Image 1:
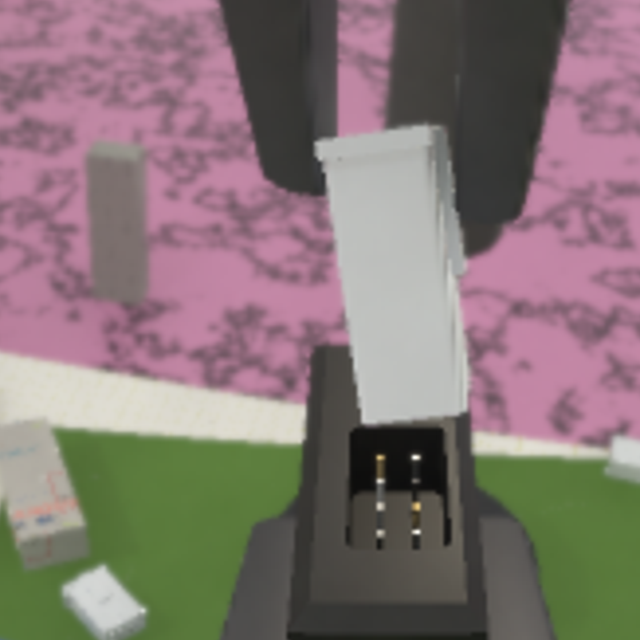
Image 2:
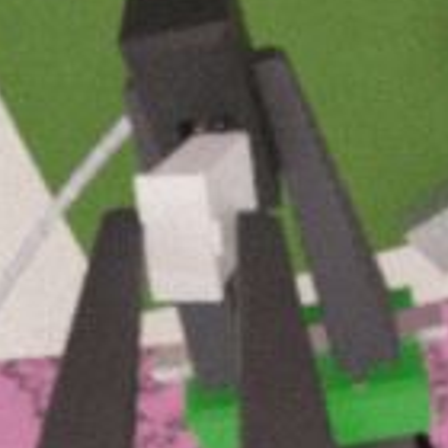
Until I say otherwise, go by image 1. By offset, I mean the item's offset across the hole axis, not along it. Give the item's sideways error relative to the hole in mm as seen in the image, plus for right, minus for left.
+2 mm

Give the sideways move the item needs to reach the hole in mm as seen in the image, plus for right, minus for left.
-2 mm

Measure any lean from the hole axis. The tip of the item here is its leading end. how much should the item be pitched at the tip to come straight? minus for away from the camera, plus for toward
-27.7°

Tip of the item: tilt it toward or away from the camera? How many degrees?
Away, 27.7°

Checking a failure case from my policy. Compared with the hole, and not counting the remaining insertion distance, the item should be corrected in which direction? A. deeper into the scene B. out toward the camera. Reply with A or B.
B

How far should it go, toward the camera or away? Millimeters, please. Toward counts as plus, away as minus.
+2 mm

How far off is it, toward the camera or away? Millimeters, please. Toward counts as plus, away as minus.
-2 mm

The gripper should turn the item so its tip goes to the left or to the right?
So the tip goes to the left.

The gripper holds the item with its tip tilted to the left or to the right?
The tip is tilted to the right.
